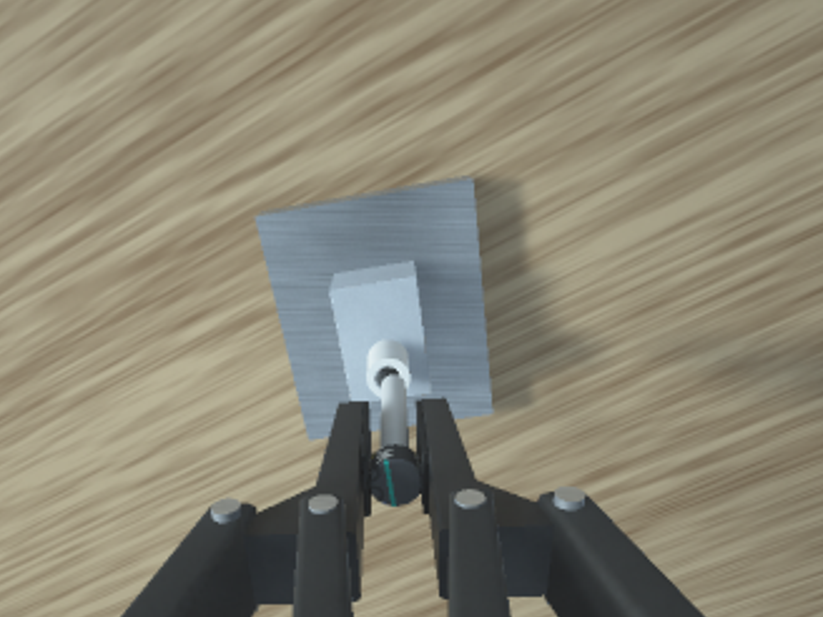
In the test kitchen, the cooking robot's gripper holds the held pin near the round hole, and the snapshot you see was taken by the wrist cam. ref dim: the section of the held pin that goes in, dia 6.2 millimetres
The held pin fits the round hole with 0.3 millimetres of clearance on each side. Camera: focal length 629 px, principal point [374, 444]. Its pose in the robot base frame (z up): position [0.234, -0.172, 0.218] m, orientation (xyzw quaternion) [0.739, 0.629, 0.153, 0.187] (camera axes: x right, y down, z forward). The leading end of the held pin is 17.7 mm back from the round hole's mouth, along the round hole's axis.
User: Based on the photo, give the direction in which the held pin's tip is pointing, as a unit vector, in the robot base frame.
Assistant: [0.00, 0.01, -1.00]

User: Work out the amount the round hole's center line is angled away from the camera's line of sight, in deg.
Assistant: 22

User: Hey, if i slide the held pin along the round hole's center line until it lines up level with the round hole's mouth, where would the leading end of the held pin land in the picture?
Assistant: [392, 361]

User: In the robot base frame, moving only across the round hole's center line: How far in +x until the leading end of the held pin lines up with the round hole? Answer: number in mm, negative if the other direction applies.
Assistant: 5

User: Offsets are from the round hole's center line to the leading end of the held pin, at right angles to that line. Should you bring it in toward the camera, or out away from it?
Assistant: Out away from it

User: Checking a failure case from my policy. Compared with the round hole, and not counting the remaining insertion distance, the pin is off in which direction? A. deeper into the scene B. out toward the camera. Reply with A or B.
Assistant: B

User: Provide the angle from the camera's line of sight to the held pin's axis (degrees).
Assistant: 23

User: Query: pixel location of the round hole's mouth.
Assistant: [388, 378]

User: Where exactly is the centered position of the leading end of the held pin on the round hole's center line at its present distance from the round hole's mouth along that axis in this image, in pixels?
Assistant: [389, 404]

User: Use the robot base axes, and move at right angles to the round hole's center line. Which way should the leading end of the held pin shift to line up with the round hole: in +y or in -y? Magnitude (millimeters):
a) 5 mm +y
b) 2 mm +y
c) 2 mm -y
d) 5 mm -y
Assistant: c

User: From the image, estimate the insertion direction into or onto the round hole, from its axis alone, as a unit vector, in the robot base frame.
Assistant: [0.00, 0.00, -1.00]

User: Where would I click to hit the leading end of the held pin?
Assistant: [393, 386]
